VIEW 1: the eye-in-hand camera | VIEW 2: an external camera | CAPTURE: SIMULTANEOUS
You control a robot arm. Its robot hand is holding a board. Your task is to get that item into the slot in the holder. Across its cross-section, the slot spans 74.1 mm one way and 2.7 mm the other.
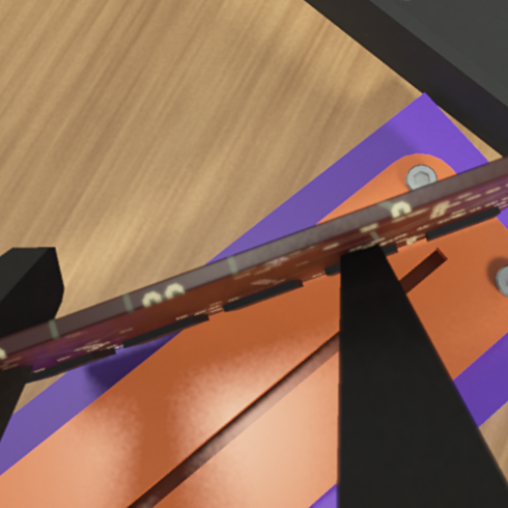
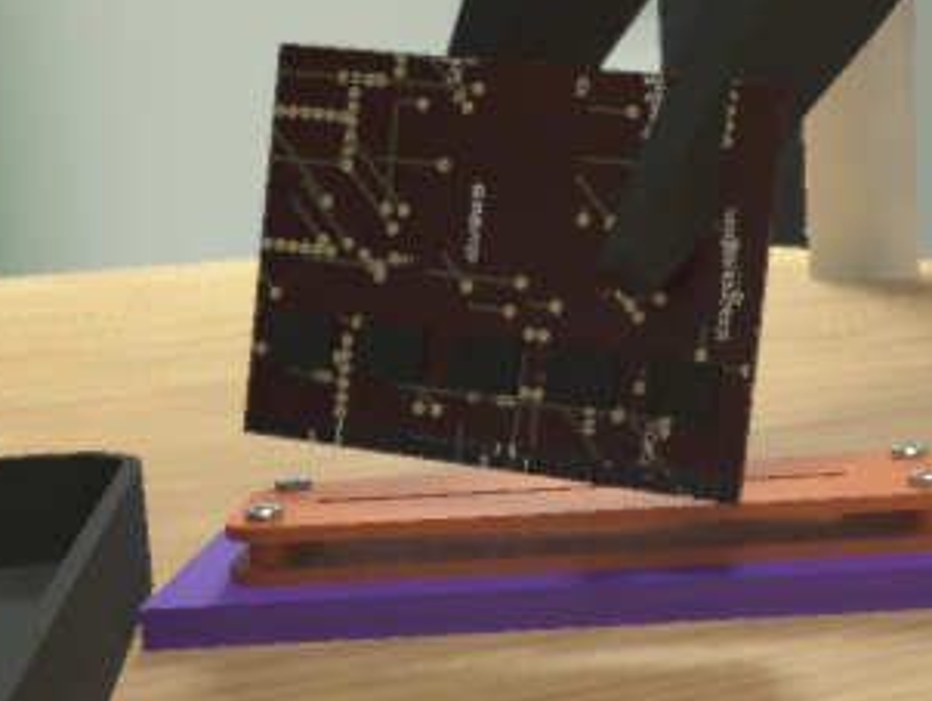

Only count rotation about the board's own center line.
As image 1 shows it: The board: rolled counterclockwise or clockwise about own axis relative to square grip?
Counterclockwise
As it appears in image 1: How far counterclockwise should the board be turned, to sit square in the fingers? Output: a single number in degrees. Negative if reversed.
-19
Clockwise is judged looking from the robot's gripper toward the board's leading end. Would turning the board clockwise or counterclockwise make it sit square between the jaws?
Clockwise
